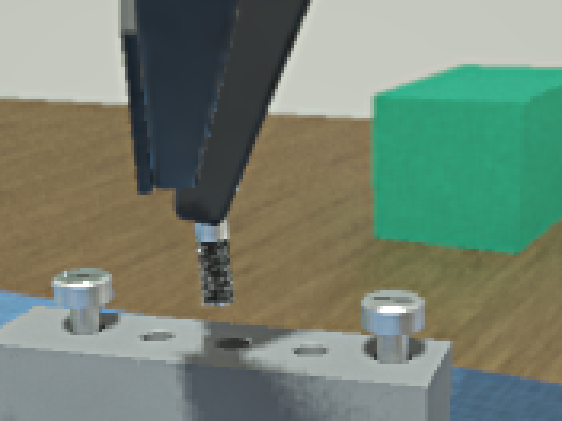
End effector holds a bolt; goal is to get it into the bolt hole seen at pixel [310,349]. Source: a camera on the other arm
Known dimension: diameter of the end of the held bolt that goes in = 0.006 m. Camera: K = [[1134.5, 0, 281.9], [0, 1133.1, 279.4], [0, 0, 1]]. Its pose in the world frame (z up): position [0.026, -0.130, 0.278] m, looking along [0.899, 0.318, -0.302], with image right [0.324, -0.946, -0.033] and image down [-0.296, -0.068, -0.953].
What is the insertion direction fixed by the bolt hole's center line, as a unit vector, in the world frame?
[0.00, 0.00, -1.00]
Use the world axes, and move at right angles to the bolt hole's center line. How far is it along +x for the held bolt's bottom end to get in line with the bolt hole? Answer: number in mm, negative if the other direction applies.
+8.9
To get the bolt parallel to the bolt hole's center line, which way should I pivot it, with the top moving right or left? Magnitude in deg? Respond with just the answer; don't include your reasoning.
right, 2°
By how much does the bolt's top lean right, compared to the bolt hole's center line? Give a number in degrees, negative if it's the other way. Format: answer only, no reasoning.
-2
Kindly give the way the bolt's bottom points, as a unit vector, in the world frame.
[0.01, -0.04, -1.00]
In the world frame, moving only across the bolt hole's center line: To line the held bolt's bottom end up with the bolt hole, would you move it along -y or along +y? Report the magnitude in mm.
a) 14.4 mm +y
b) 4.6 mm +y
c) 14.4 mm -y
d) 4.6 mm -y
c
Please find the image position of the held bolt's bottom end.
(218, 301)
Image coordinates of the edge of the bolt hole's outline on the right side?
(327, 348)
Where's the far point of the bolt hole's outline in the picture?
(309, 343)
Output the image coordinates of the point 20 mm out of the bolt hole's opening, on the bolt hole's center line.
(307, 246)
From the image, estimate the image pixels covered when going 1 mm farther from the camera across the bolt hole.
1.9
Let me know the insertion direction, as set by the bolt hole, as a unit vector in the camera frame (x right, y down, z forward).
[0.03, 0.95, 0.30]
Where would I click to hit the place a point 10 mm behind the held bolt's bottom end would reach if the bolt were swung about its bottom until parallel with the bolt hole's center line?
(215, 248)
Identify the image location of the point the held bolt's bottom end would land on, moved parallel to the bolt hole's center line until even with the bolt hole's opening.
(221, 359)
